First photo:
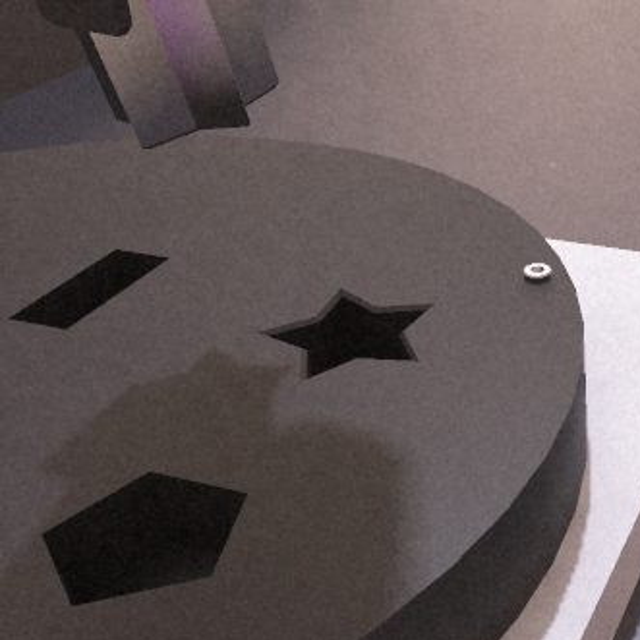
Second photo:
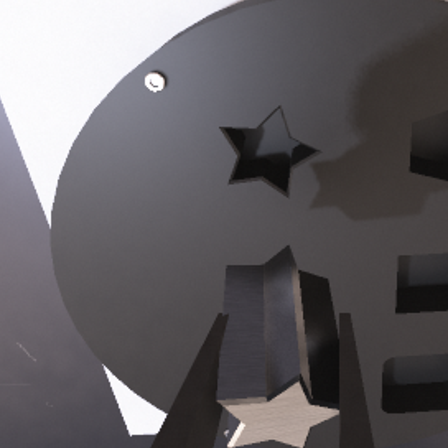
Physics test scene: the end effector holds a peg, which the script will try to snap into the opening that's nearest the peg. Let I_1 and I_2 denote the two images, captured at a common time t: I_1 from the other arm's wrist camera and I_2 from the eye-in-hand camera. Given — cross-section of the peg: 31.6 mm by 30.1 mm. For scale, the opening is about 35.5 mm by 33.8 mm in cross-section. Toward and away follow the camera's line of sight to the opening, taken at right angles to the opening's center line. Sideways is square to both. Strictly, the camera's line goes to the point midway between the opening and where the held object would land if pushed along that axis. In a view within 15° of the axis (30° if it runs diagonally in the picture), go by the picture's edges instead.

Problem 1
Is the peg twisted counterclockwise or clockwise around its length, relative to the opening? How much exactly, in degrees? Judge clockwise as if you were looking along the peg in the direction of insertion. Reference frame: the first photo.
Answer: Clockwise, 1°
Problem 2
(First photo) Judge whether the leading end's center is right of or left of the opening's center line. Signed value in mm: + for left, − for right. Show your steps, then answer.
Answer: Leading end at (200, 114), opening at (351, 331)
Gap along the axis ≈ 46.4 mm
Pushed straight in, it lands at (255, 324)
Its miss has a component of 91.3 px left
Scale that way ≈ 4.74 px/mm
Offset = 91.3 / 4.74 = 19.3 mm
=> 19.3
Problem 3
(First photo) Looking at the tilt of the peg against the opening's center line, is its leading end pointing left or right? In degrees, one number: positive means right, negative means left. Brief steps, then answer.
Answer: Leading end at (200, 114)
10 mm back along its center line: (179, 62)
If it were straight, that would be at (186, 60)
The difference has a component of 7.2 px left
At about 5.71 px/mm, that's 7.2 / 5.71 = 1.3 mm
Its tail end leans asin(1.3 / 10) = 7° that way, so its leading end points right
=> 7
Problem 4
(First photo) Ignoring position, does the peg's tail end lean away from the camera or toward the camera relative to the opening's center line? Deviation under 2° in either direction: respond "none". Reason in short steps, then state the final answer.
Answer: If it were straight, the peg would be seen about 72° from end-on
It's seen about 72° from end-on
Its tail end leans 72 - 72 = 0°
=> none
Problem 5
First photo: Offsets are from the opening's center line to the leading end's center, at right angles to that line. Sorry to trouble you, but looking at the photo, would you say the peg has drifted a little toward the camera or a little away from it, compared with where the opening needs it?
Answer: away
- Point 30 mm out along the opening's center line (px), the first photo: (325, 201)
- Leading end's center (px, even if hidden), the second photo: (274, 282)
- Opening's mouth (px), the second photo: (267, 154)
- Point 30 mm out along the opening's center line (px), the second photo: (260, 195)
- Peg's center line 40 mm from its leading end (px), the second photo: (280, 406)
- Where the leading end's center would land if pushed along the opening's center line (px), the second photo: (281, 203)
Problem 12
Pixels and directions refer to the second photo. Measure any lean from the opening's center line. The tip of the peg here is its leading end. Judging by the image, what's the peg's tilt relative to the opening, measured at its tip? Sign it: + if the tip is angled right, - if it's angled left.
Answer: -6°
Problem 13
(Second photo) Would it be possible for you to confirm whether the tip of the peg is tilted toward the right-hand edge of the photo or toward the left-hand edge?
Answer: It is tilted toward the left-hand edge.
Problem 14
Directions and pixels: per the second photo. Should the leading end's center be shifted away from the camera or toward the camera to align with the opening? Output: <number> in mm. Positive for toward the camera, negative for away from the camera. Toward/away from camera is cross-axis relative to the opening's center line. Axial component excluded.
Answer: 20.6
